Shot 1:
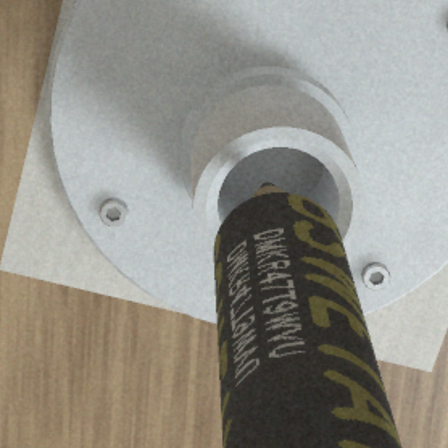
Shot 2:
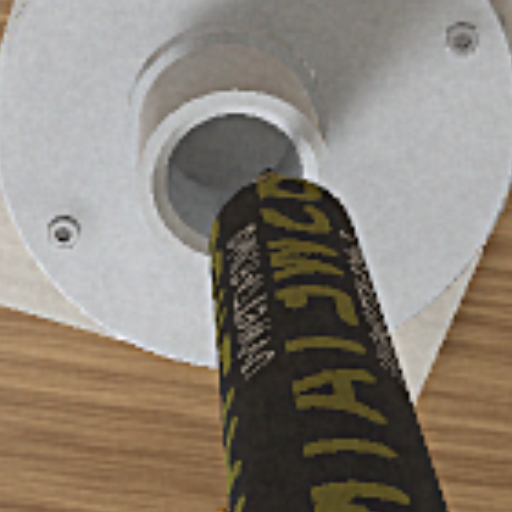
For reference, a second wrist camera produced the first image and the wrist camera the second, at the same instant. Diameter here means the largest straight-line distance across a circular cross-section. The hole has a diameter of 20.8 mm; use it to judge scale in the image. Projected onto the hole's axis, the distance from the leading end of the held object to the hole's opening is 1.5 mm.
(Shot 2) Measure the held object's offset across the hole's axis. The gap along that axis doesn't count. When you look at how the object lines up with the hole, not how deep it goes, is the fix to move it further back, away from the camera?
Yes
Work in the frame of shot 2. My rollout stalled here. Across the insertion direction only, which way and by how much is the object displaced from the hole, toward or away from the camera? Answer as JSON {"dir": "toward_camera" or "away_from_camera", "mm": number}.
{"dir": "toward_camera", "mm": 1.0}
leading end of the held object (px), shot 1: (267, 187)
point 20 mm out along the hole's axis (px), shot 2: (244, 239)
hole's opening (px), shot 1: (279, 209)
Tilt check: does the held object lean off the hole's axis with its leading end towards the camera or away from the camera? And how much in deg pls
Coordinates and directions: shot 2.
1° away
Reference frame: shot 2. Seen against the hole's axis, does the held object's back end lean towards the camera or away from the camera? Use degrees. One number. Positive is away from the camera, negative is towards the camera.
-1
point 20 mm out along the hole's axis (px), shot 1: (290, 258)
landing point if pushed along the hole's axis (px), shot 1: (266, 183)
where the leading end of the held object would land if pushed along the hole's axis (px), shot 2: (267, 171)
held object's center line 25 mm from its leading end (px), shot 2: (281, 243)
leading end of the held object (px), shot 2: (268, 175)
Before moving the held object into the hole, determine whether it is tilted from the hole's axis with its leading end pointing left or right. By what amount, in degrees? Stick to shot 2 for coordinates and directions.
1° right
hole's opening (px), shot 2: (235, 183)
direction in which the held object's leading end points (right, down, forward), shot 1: [0.01, -0.33, 0.94]
